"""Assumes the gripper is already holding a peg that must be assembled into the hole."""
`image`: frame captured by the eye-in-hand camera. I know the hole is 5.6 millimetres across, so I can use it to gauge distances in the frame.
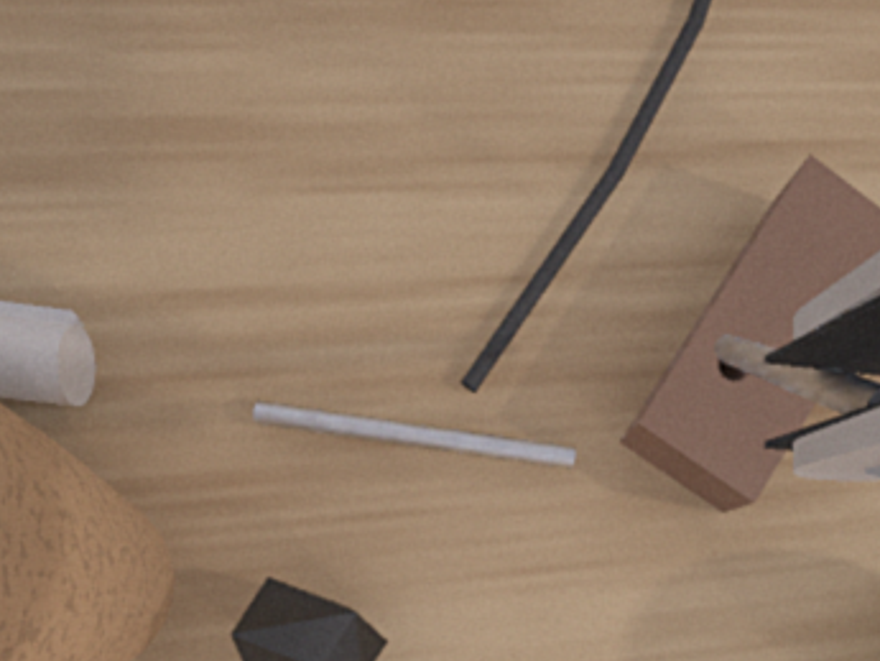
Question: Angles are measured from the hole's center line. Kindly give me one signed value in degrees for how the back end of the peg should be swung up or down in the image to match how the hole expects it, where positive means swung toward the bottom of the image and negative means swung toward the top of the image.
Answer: -23°
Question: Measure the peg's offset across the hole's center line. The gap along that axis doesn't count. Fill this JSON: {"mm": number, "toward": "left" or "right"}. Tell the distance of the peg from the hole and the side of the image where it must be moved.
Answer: {"mm": 4, "toward": "right"}
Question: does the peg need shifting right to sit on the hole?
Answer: yes
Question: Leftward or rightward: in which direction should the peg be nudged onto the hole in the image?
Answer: Rightward
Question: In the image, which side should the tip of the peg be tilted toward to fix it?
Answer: Left
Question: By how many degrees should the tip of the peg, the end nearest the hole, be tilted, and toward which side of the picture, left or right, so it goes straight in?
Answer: 2° to the left
